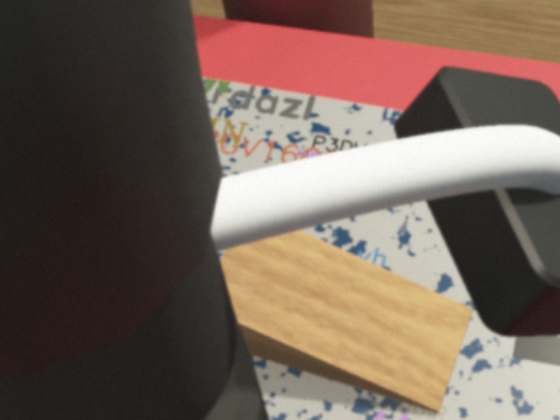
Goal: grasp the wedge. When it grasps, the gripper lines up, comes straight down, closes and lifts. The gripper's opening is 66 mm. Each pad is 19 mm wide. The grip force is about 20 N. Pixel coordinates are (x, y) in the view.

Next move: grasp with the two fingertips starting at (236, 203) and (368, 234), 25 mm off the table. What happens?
A finger catches its edge, and pushes it aside.
